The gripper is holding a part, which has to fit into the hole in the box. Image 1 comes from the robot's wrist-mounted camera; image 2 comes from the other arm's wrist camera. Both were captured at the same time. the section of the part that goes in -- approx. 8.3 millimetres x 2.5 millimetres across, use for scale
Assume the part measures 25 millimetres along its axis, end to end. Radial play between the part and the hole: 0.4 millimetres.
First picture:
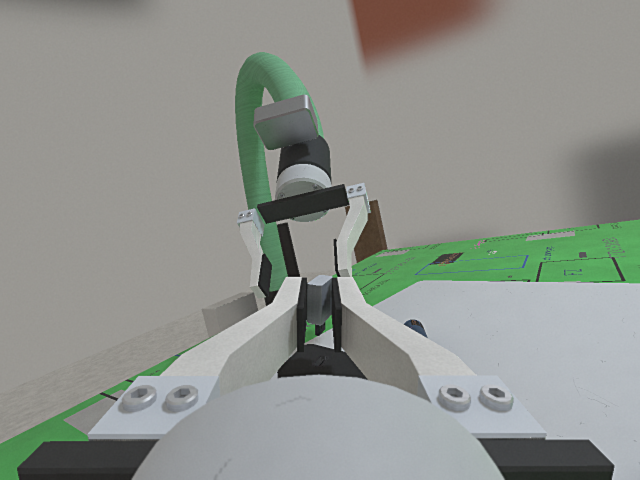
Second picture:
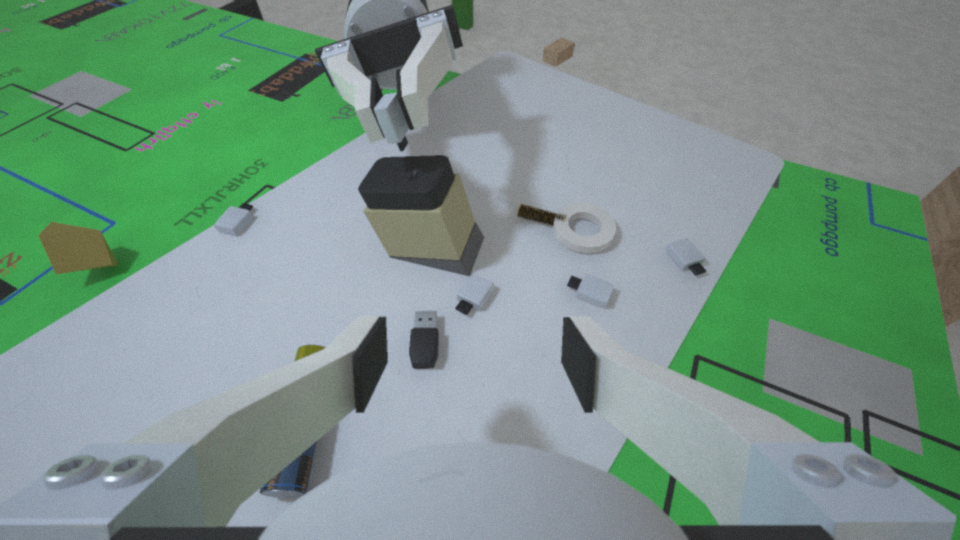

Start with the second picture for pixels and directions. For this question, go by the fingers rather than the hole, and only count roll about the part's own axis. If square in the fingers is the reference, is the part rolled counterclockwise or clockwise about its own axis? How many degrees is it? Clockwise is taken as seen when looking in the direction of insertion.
Clockwise, 23°
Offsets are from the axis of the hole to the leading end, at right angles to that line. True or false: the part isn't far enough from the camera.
False
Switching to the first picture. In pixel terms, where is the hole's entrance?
(320, 360)
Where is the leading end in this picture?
(320, 332)
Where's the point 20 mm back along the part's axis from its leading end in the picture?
(320, 290)
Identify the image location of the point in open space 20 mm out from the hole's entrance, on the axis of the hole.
(321, 321)
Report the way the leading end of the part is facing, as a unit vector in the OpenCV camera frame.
[-0.01, 0.98, 0.21]
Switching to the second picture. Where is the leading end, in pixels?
(404, 147)
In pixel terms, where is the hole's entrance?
(414, 174)
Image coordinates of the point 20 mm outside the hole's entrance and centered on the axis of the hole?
(400, 141)
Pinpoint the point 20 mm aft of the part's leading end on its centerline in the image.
(389, 110)
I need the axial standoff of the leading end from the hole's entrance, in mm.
15.6 mm
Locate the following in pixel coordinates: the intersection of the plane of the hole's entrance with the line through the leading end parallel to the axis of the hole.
(414, 172)
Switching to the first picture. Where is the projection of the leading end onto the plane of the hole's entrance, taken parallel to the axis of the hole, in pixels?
(320, 363)
